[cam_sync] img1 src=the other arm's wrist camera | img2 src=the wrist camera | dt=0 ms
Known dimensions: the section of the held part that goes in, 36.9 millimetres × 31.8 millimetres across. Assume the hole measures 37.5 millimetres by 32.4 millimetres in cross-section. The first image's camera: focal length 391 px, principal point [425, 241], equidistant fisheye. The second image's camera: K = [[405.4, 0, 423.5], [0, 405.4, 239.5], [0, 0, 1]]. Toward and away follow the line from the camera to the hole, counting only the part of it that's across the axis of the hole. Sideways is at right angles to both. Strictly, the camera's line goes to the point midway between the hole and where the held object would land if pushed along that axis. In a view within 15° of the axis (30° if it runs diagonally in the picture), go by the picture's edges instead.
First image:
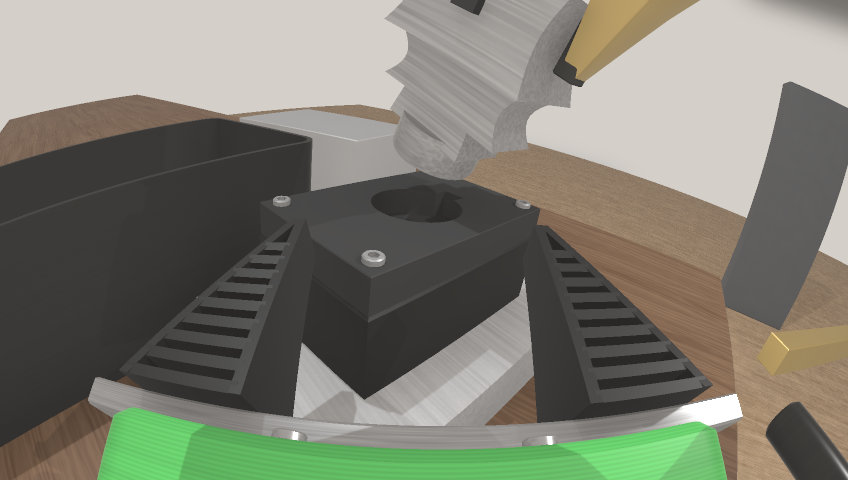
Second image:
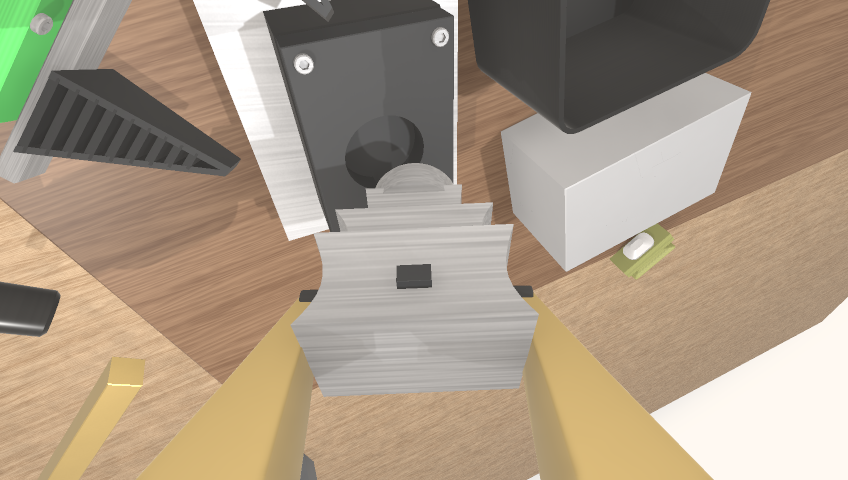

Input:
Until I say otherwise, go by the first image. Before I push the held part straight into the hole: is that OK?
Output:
No. Tilt the held part's back end 15 deg left and 14 deg to the far side, pivoting on its tip. Move the held part 3.1 mm left and 12.6 mm to the near side. Then slide it straight in.
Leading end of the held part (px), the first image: [432, 155]
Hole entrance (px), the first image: [416, 204]
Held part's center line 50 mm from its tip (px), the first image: [492, 30]
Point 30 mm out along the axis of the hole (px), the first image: [428, 118]
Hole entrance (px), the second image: [385, 154]
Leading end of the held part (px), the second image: [415, 196]
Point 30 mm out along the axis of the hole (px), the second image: [413, 197]
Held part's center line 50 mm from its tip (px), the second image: [417, 297]
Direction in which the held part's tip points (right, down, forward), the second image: [-0.03, -0.69, 0.72]
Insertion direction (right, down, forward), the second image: [-0.38, -0.63, 0.67]
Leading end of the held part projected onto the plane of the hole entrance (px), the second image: [401, 175]
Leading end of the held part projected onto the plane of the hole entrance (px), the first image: [427, 194]
